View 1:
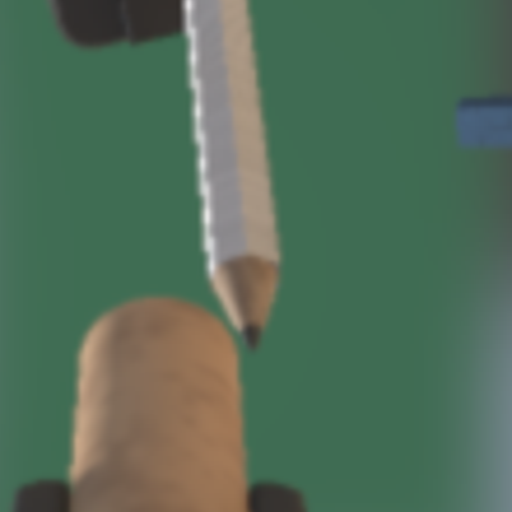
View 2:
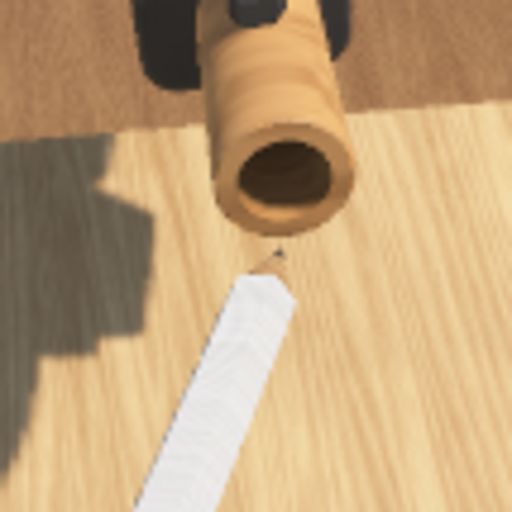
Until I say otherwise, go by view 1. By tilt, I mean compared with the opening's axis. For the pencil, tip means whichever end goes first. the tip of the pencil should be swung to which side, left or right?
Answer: left
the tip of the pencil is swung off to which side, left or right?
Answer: right
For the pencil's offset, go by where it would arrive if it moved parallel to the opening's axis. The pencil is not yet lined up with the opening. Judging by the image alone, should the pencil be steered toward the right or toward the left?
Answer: Toward the left
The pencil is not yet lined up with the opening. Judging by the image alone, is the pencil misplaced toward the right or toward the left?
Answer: Toward the right
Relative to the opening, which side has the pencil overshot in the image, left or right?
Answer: Right
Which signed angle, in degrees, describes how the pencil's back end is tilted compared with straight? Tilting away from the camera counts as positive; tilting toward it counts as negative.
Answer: -17.9°
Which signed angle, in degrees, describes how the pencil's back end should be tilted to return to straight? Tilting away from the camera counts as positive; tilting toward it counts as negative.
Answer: +17.9°
